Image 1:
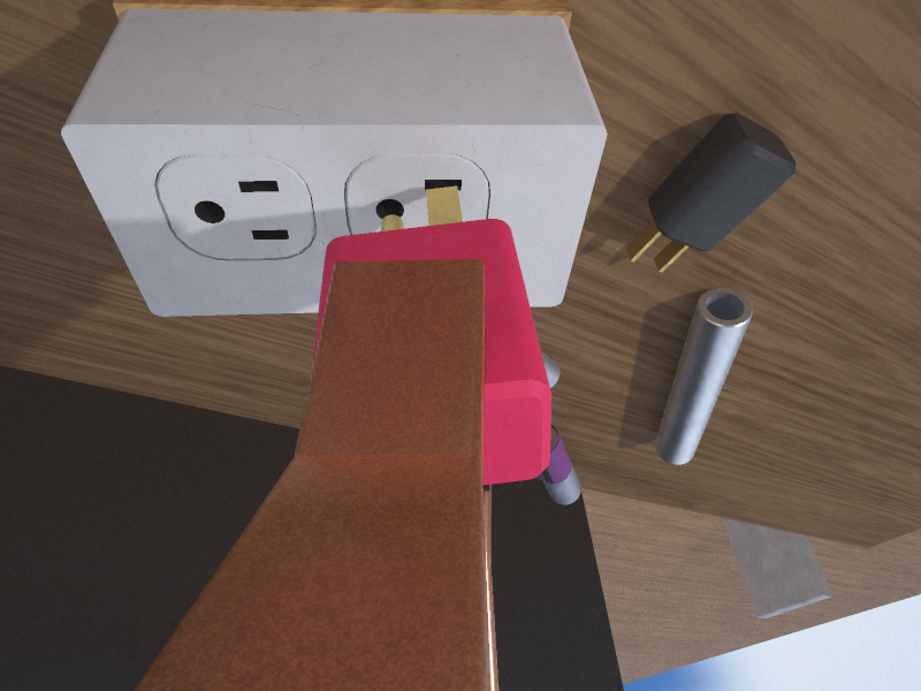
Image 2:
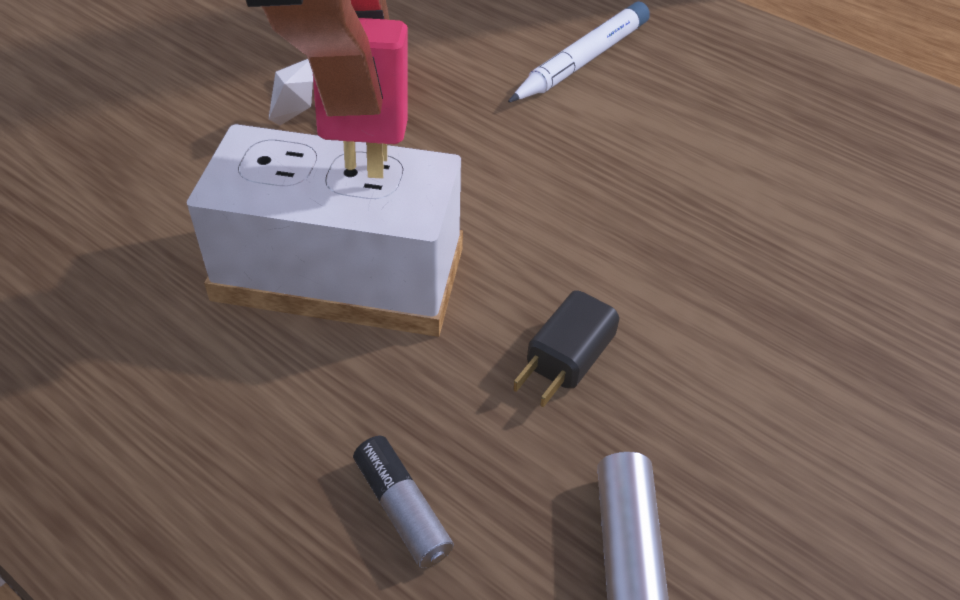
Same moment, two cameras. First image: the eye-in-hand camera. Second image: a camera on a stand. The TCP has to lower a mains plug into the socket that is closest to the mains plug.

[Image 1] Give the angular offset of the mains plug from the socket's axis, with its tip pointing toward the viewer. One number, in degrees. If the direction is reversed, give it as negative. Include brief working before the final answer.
Tip at [420, 220]
10 mm back along its center line: [422, 248]
If it were straight, that would be at [422, 253]
The difference has a component of 5.1 px toward the viewer
At about 3.72 px/mm, that's 5.1 / 3.72 = 1.4 mm
Its rear end leans asin(1.4 / 10) = 8° that way, so its tip points away from the viewer
Answer: -8

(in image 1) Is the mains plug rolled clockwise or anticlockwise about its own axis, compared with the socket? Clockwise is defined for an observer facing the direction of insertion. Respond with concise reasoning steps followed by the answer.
Across its tip, its midline runs from [381, 224] to [459, 215]
Matched to the socket, that would run from [380, 220] to [459, 219]
So it's rolled about 7° anticlockwise
Answer: anticlockwise
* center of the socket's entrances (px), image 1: [418, 209]
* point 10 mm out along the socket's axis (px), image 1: [419, 242]
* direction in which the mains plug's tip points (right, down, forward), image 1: [-0.08, -0.70, 0.71]
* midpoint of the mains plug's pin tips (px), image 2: [365, 168]
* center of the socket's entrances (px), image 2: [364, 174]
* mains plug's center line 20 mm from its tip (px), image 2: [363, 124]
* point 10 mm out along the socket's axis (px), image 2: [362, 155]
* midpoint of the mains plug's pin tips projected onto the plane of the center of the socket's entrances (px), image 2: [365, 174]
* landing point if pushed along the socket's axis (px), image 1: [419, 209]

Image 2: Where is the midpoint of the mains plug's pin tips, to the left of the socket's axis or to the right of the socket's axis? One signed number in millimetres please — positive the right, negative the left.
0.4

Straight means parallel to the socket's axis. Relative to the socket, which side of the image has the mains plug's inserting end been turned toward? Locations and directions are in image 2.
Left
